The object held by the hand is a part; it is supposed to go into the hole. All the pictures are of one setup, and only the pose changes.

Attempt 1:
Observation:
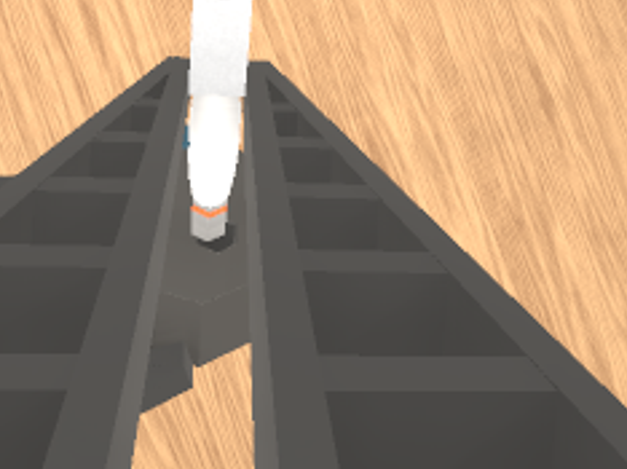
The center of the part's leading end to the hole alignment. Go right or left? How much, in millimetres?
right, 2 mm
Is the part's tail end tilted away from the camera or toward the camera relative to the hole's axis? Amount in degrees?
0°
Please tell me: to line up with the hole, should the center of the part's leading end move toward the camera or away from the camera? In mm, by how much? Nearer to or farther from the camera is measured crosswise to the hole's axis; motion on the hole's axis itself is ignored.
away, 1 mm
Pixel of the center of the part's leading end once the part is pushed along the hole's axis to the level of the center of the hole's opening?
(207, 237)

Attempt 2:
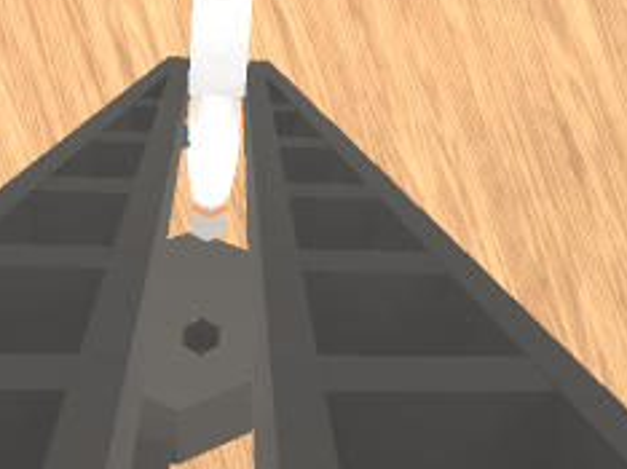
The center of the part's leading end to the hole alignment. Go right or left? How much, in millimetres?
0 mm
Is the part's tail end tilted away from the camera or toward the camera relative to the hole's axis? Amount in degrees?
0°
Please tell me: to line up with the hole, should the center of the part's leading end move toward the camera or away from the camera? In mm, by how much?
0 mm
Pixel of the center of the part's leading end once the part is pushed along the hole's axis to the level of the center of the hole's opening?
(201, 335)

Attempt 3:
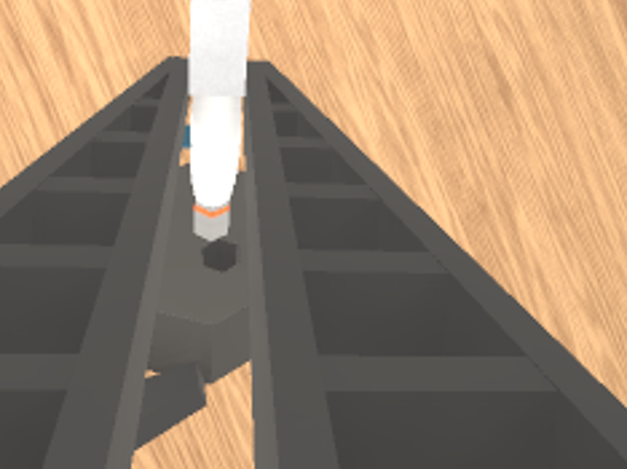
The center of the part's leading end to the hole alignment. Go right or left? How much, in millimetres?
right, 2 mm
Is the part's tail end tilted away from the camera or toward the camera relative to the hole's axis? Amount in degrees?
0°
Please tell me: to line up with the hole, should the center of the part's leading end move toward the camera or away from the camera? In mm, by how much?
away, 3 mm
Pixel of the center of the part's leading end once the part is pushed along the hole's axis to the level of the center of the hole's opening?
(209, 266)

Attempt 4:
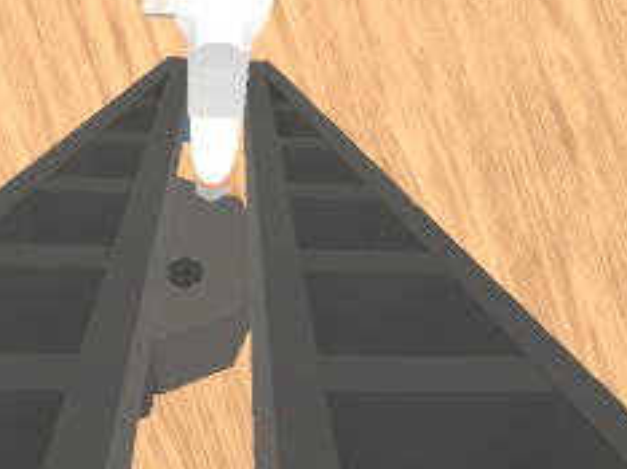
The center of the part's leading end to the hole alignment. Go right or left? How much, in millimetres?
left, 5 mm
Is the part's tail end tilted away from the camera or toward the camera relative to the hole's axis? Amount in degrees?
toward, 20°
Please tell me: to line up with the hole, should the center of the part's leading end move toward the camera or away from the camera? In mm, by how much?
toward, 4 mm
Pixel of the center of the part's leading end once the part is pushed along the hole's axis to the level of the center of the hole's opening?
(207, 255)

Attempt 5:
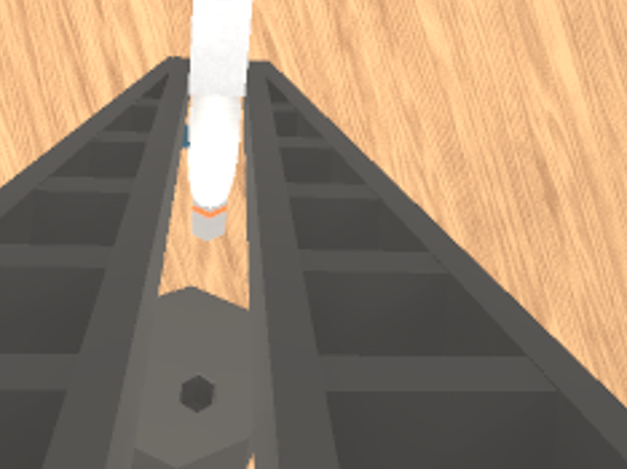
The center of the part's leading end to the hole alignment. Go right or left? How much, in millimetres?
right, 2 mm
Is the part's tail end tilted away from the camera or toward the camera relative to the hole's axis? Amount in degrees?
0°
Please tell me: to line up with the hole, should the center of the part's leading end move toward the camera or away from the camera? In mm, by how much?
away, 2 mm
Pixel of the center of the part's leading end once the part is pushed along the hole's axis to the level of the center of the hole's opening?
(186, 402)

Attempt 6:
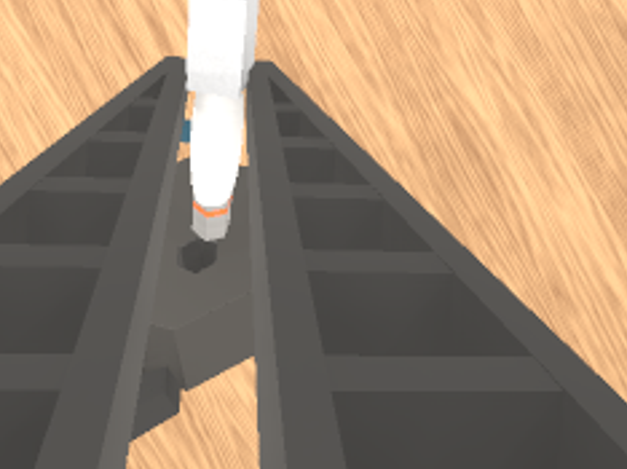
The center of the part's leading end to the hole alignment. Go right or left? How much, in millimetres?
left, 3 mm
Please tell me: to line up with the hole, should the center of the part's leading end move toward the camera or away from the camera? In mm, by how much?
toward, 1 mm
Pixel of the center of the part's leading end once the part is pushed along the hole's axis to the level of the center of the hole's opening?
(213, 242)

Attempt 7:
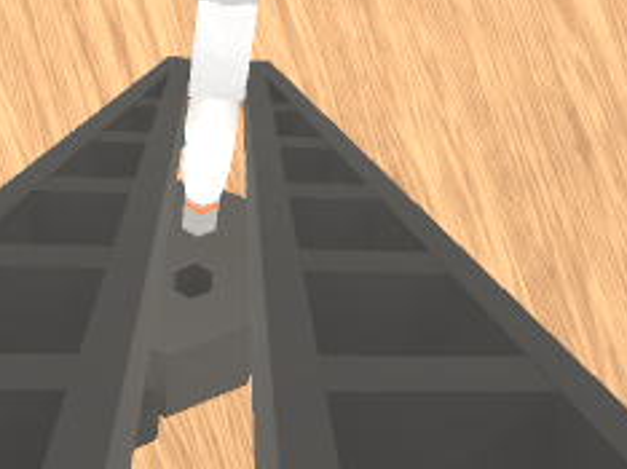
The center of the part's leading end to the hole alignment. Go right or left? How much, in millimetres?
0 mm
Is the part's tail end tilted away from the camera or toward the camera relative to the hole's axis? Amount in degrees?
toward, 4°
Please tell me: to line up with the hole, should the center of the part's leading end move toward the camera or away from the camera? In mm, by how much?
toward, 5 mm
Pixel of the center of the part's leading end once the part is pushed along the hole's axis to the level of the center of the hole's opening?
(197, 255)

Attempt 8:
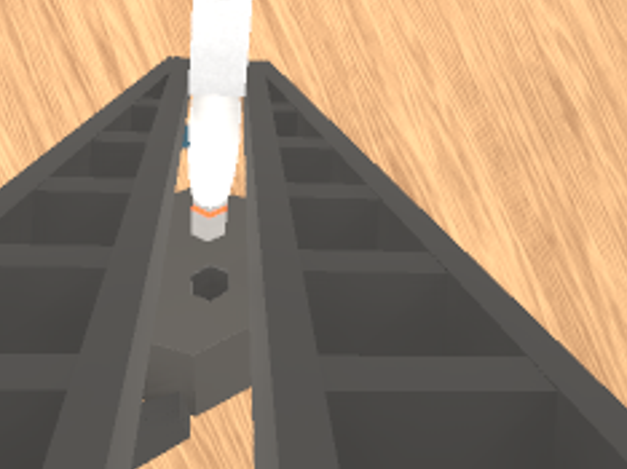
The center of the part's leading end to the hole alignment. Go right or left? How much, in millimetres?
0 mm
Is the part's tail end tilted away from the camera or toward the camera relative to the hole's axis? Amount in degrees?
toward, 2°
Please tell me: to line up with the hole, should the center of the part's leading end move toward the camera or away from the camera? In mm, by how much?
0 mm
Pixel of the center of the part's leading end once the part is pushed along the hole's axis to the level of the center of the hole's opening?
(209, 282)
